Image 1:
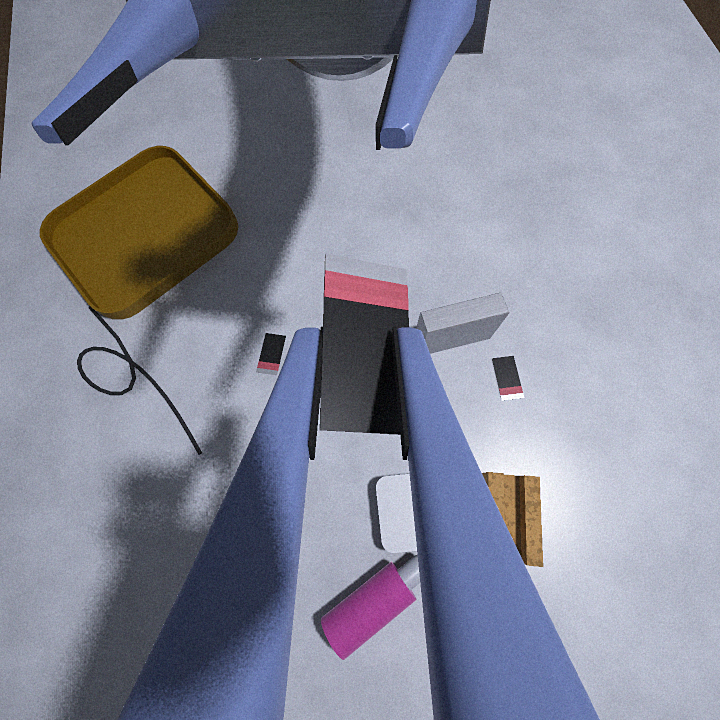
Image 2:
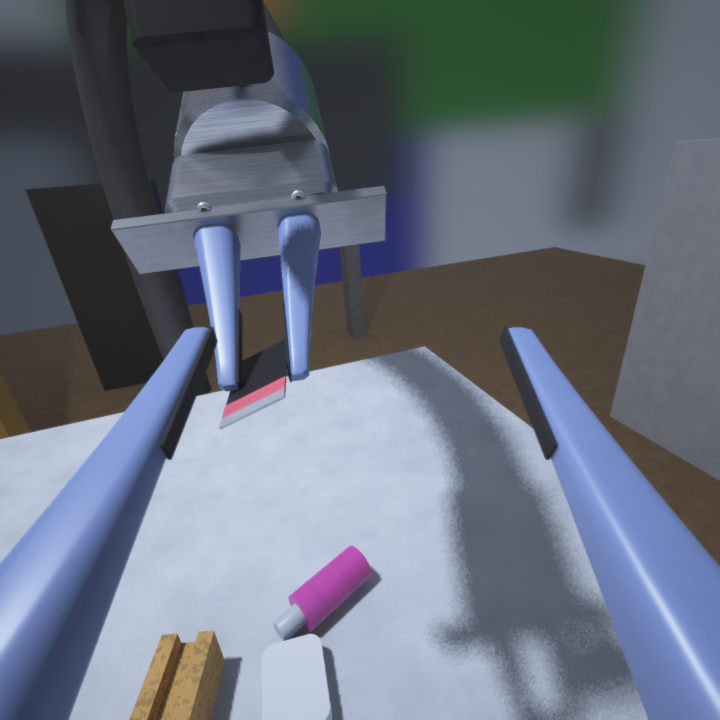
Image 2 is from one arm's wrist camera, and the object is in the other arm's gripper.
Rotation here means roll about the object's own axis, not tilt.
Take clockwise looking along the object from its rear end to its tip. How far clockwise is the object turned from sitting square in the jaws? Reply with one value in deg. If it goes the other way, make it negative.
19
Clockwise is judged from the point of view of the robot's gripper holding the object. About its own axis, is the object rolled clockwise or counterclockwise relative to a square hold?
clockwise
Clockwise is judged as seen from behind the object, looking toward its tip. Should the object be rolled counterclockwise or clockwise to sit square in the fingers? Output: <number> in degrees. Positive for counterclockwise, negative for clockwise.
19
